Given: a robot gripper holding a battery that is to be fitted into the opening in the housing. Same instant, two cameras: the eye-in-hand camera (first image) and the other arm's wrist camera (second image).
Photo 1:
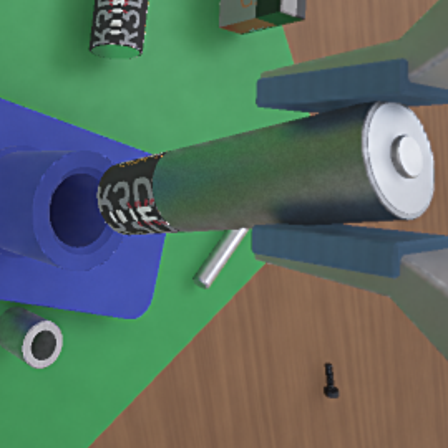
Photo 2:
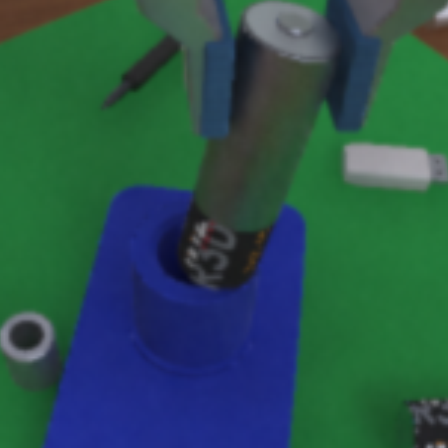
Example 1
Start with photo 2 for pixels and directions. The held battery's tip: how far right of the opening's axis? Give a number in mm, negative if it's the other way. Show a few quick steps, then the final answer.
Leading end at (217, 257), opening at (197, 247)
Gap along the axis ≈ 7.3 mm
Pushed straight in, it lands at (215, 274)
Its miss has a component of 20.5 px right
Scale that way ≈ 3.75 px/mm
Offset = 20.5 / 3.75 = 5.5 mm
=> 5.5
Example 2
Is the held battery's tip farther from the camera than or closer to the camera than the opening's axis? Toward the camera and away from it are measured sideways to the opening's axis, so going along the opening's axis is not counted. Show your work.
Photo 2: leading end at (217, 257), opening at (197, 247)
Photo 1: leading end at (126, 198), opening at (84, 211)
Let g be the gap along the axis, d the offset away from photo 2's camera, and s the offset to the right in photo 2
s ≈ 5.5 mm
In photo 2 it looks -2.3 mm out along the axis: 0.61 g + 0.79 d - 0.02 s = -2.3
In photo 1 it looks 11.2 mm out along the axis: 0.62 g - 0.78 d + 0.02 s = 11.2
Solving: g = 7.3 mm, d = -8.4 mm
=> closer
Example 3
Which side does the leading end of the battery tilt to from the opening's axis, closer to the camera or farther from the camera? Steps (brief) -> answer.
If it were straight, the battery would be seen about 37° from end-on
It's seen about 42° from end-on
Its tail end leans 42 - 37 = 5° farther from the camera, so its leading end points closer to the camera
=> closer
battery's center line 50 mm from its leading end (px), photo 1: (289, 174)
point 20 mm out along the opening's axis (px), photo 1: (132, 218)
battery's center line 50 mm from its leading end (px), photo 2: (268, 106)
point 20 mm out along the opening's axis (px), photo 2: (199, 199)
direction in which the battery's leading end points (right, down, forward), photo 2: [-0.15, 0.69, 0.71]
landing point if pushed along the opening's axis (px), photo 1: (109, 197)
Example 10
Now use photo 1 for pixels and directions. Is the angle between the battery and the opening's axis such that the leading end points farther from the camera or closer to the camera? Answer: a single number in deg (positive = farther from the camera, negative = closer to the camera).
4
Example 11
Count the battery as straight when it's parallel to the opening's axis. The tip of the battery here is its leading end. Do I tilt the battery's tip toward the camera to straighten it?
Yes.
